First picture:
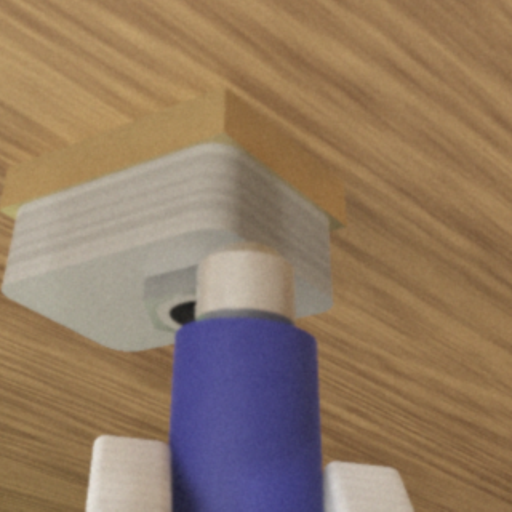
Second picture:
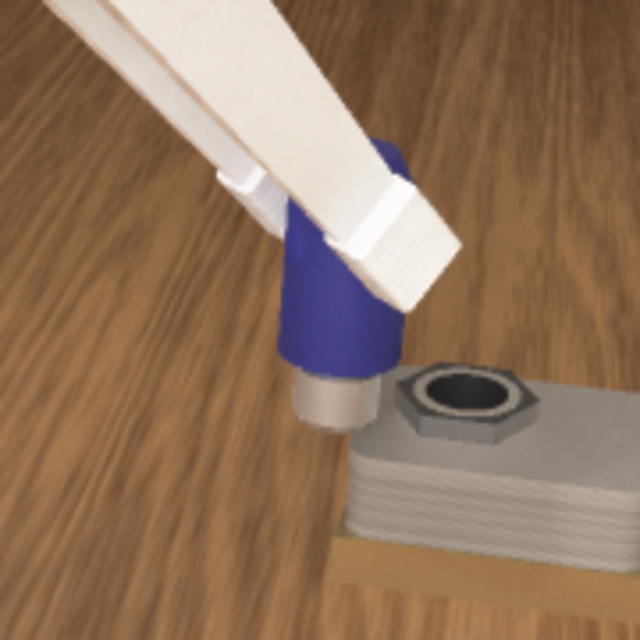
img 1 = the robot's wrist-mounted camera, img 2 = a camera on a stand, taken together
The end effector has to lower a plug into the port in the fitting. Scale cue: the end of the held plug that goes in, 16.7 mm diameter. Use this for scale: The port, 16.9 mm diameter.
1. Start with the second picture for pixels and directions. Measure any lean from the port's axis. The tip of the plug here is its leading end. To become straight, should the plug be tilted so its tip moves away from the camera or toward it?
It should be tilted so its tip moves away from the camera.
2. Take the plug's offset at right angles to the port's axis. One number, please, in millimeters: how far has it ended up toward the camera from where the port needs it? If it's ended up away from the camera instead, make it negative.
+17.6 mm
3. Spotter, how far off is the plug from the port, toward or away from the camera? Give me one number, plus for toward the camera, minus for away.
+17.6 mm
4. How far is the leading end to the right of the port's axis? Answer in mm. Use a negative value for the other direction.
-25.8
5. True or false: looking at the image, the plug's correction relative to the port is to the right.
True
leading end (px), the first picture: (246, 254)
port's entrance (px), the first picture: (210, 316)
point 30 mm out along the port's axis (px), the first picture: (204, 492)
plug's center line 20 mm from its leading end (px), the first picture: (245, 380)
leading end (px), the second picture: (333, 421)
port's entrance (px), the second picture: (467, 392)
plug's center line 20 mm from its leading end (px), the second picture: (342, 321)
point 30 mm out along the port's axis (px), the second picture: (481, 246)
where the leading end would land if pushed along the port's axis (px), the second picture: (333, 423)
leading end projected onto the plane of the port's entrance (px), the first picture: (246, 252)
